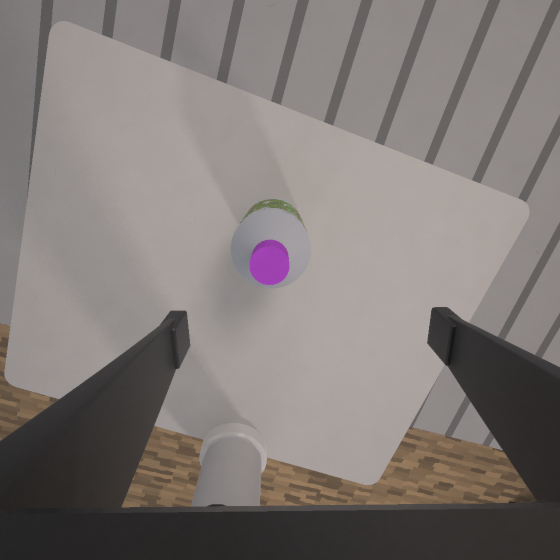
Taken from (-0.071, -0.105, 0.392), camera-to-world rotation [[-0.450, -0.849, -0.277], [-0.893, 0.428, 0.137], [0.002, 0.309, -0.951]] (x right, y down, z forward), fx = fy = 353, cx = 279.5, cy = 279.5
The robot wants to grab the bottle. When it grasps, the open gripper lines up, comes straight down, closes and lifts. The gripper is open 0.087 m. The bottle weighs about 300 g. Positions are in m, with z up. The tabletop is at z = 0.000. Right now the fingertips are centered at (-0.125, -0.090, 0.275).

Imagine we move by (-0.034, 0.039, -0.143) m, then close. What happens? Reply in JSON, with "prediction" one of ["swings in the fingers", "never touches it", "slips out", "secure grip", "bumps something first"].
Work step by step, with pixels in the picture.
Open fingertips: (213, 303) and (323, 302)
Their height above the table: 0.132 m
Way in: clear.
Between the pads: nothing. They close 0.017 m to the side of it.
Answer: {"prediction": "never touches it"}

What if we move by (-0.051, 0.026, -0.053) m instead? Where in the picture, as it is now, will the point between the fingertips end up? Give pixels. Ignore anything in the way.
(297, 379)

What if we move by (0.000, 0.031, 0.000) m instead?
(233, 361)
